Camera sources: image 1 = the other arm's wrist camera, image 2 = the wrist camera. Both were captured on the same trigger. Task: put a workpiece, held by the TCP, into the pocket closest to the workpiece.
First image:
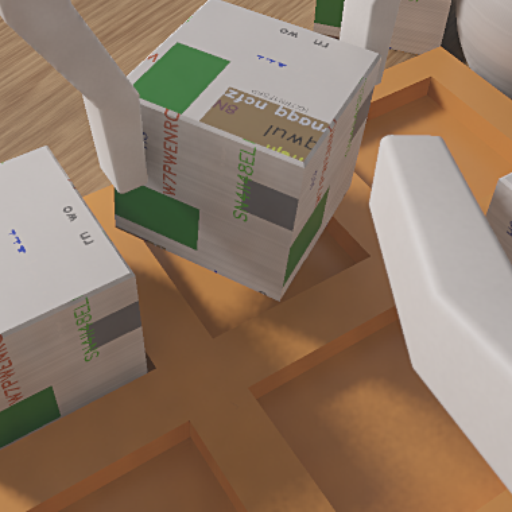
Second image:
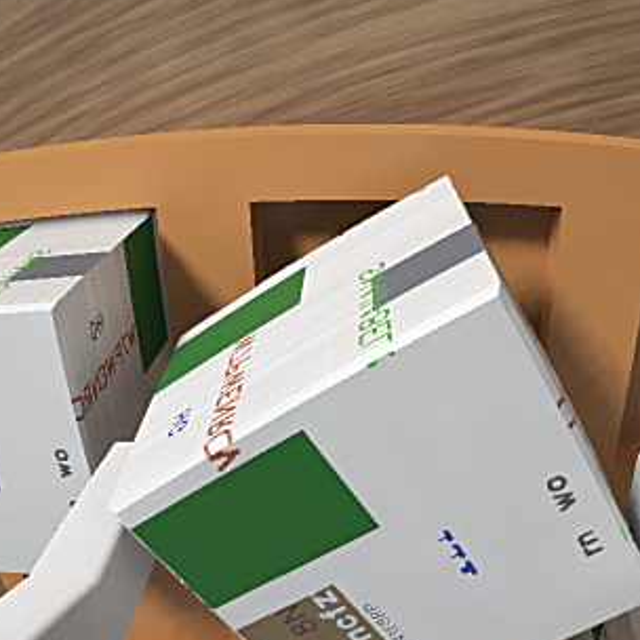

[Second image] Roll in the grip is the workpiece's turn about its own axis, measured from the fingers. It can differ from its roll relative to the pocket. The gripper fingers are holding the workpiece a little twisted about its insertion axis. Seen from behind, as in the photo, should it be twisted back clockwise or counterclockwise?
Clockwise

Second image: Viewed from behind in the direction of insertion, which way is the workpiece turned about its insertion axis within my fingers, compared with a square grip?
Anticlockwise

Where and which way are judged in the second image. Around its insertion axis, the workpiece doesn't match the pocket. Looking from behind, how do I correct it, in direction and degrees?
Clockwise by 31°

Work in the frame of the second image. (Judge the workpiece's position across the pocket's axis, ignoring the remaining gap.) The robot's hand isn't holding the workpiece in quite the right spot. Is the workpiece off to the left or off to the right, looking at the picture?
It's off to the left.

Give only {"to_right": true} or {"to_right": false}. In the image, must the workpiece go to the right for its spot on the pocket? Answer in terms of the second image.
{"to_right": true}

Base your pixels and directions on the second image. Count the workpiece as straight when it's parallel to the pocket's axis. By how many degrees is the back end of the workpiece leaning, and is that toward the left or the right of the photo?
4°, toward the right.

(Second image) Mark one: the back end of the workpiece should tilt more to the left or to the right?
left

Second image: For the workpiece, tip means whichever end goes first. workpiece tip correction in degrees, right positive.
4
